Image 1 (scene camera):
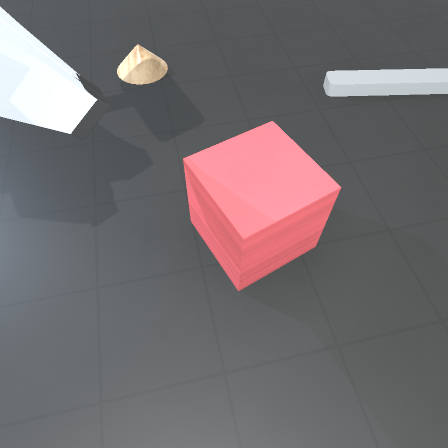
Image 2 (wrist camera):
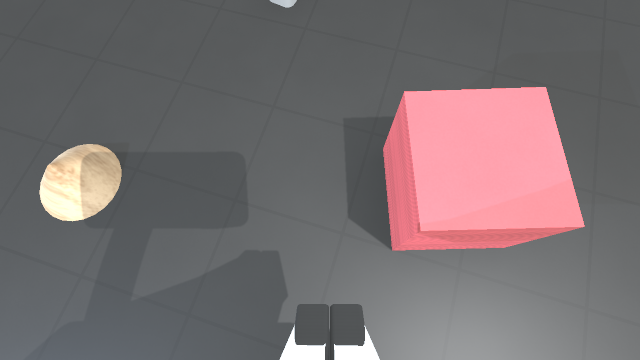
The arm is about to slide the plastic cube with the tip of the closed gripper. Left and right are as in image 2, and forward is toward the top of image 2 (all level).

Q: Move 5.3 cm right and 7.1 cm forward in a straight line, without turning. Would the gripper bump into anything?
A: No
